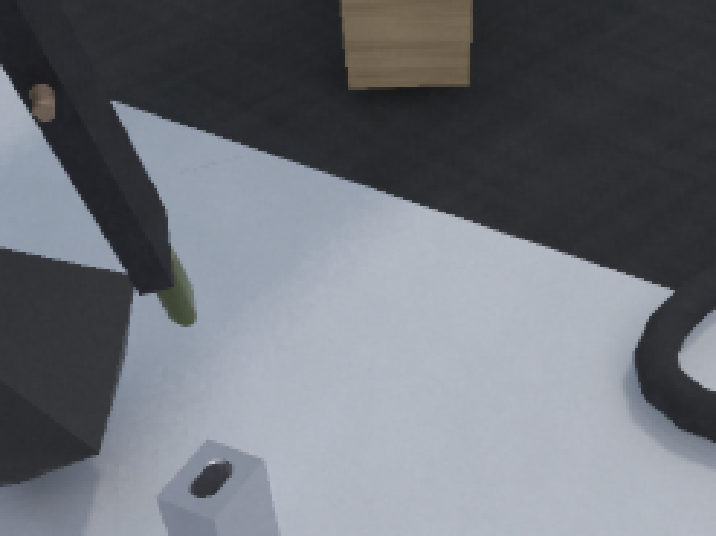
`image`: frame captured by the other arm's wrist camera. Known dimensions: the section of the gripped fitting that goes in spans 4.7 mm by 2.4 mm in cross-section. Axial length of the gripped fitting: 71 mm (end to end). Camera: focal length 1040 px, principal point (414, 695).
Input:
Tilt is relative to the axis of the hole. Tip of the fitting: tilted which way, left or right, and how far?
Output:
11° to the right
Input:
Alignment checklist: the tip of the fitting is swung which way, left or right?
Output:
right
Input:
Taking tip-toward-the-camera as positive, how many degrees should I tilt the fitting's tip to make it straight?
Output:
11 degrees
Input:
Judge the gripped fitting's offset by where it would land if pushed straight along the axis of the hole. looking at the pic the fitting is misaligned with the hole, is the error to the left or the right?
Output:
to the right
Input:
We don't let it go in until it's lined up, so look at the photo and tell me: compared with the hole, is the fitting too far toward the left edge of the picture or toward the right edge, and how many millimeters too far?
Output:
Toward the right edge, 1.9 mm
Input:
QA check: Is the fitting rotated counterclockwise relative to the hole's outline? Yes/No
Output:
Yes
